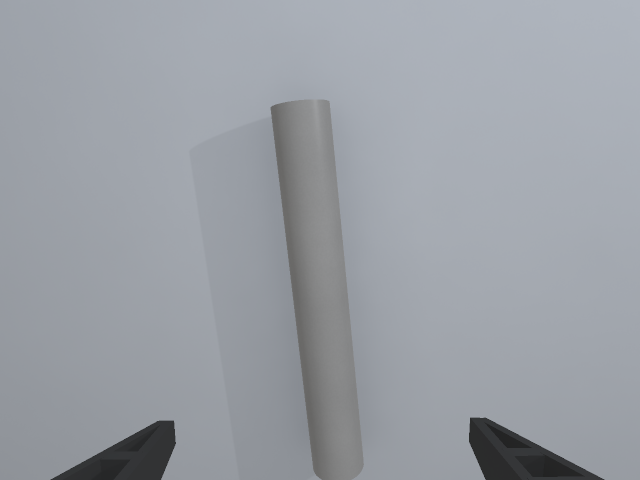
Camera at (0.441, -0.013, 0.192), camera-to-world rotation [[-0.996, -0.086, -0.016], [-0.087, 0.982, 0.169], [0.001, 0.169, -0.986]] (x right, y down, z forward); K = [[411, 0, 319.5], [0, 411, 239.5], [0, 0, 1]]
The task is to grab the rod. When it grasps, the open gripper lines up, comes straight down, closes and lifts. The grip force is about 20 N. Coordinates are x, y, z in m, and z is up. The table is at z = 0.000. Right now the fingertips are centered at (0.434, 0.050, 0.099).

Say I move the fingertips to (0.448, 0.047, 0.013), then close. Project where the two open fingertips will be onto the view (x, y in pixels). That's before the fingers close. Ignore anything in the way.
(211, 303) and (372, 302)

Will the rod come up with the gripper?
Yes.

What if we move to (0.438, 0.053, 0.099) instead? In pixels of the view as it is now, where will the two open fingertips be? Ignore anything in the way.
(158, 441) and (451, 438)

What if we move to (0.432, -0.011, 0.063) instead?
(227, 181) and (463, 179)

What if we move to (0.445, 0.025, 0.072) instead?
(173, 296) and (414, 294)

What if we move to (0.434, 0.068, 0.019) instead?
(235, 355) and (399, 354)

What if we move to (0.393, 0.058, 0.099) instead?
(339, 473) and (628, 471)

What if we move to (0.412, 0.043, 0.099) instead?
(266, 414) and (563, 411)
